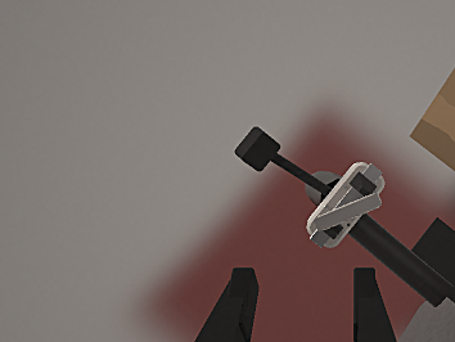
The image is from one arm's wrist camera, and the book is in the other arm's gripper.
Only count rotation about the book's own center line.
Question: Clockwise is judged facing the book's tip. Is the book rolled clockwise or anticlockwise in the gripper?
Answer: Clockwise
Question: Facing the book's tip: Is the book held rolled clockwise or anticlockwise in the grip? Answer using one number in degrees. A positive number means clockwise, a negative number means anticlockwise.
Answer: +28
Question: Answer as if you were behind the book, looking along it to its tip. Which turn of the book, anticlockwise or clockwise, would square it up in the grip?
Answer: Clockwise
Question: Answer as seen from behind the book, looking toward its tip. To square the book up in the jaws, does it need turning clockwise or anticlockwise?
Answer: Clockwise
